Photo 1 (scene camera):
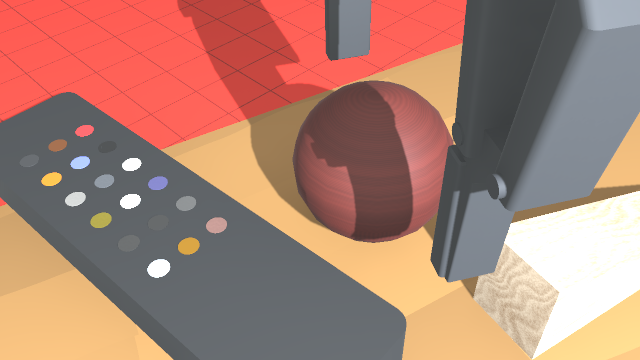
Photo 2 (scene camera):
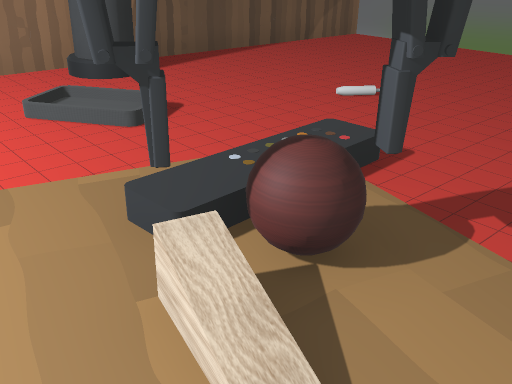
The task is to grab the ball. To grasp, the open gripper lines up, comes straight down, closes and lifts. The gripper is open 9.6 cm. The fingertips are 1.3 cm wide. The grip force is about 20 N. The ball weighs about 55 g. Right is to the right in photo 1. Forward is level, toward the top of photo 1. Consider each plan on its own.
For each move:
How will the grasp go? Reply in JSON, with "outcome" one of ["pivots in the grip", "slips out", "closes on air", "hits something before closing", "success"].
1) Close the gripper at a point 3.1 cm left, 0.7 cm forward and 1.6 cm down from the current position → {"outcome": "slips out"}
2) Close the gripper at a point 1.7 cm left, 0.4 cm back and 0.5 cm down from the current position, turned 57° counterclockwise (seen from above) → {"outcome": "slips out"}
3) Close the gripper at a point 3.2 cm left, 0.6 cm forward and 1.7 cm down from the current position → {"outcome": "slips out"}
